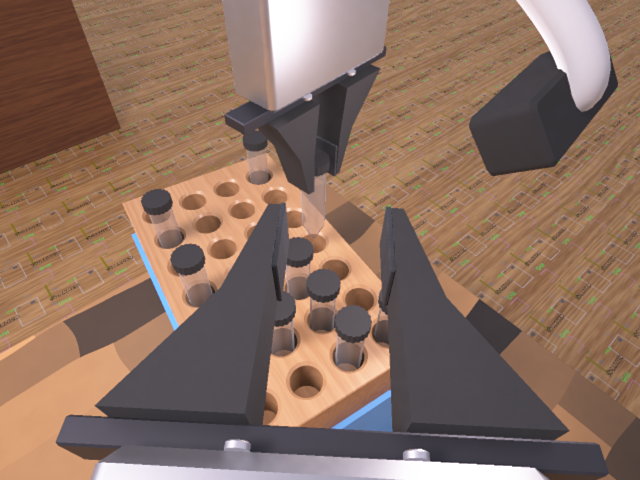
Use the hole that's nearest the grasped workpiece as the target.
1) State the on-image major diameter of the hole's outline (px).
26 px

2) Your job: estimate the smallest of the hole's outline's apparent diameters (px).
19 px

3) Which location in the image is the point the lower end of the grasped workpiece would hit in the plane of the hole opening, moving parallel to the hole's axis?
[313, 243]

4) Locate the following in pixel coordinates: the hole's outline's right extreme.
[326, 241]

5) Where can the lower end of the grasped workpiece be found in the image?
[313, 236]

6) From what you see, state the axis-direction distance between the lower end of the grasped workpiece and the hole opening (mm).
8 mm

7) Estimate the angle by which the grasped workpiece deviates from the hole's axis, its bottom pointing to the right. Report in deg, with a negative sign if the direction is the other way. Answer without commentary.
0

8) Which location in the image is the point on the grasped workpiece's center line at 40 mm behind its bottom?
[313, 195]

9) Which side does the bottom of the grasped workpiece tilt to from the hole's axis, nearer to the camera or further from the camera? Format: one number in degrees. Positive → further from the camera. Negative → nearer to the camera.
0

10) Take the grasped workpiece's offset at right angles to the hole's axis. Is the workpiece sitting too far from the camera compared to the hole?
No

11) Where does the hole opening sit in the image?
[313, 241]

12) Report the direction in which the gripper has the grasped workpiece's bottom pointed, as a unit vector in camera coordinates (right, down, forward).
[-0.01, 0.67, 0.75]

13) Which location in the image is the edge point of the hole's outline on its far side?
[313, 232]
